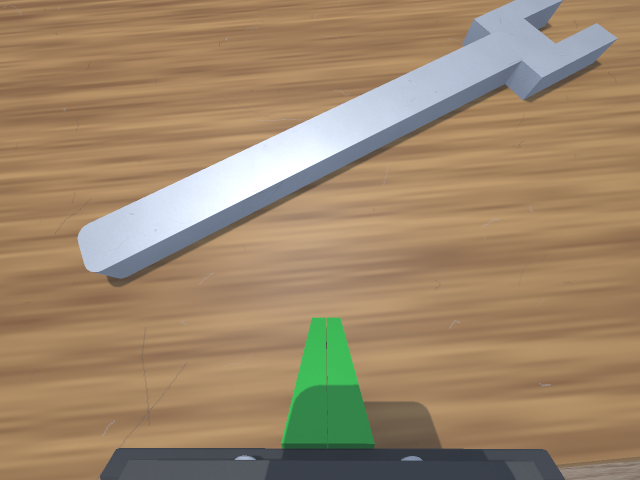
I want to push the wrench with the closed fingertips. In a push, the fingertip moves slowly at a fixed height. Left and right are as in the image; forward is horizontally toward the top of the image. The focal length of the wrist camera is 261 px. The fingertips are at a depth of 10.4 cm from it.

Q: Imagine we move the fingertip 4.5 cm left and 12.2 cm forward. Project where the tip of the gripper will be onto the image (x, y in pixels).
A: (244, 92)

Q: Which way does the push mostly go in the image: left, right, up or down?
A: up

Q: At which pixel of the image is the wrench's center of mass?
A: (388, 113)

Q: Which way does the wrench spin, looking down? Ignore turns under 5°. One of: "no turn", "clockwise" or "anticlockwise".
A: clockwise

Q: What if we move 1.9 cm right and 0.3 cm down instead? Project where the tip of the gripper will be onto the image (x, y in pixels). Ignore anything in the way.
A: (371, 323)

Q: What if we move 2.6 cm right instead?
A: (391, 323)

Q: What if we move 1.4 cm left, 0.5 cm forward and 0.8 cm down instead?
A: (294, 311)

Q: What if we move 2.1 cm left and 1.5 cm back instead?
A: (273, 364)
